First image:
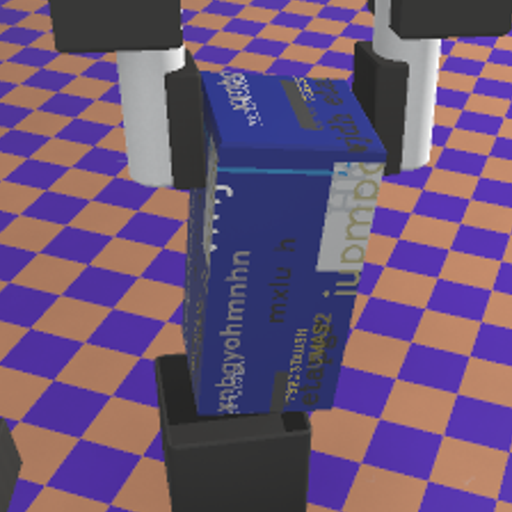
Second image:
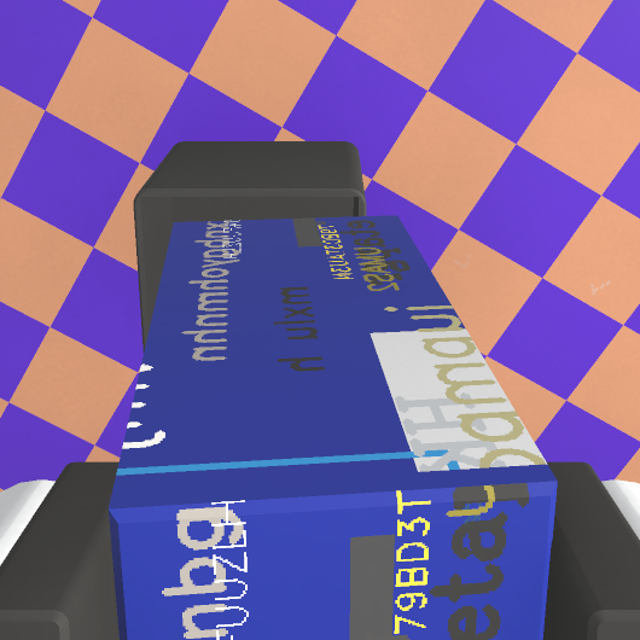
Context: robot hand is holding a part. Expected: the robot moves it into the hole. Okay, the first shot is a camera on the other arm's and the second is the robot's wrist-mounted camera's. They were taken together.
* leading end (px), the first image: (254, 371)
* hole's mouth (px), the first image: (230, 392)
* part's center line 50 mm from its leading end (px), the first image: (276, 197)
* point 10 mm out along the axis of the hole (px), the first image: (229, 363)
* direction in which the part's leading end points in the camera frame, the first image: [-0.14, 0.71, 0.69]
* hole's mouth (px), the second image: (252, 297)
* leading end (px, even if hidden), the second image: (288, 319)
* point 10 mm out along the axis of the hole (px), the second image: (246, 323)
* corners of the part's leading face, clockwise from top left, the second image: (179, 225), (391, 218), (387, 405), (189, 416)
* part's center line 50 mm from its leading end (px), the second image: (316, 519)
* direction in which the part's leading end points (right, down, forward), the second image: [-0.10, -0.28, 0.95]
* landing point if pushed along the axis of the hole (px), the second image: (290, 301)
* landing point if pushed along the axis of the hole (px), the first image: (254, 391)
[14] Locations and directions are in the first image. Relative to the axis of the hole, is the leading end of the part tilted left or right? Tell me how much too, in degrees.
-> left, 6°
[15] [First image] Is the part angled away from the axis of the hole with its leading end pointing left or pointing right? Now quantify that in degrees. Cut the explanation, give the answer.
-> left, 6°
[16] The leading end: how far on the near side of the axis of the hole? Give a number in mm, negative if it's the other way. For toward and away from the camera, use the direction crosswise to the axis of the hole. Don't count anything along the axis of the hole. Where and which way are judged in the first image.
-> -0.2
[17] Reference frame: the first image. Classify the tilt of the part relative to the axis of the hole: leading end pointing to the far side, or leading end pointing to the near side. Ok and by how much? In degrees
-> near side, 1°
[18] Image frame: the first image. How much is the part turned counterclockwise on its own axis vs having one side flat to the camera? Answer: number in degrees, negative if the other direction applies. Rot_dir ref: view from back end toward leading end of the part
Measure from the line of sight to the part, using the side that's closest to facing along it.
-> +15
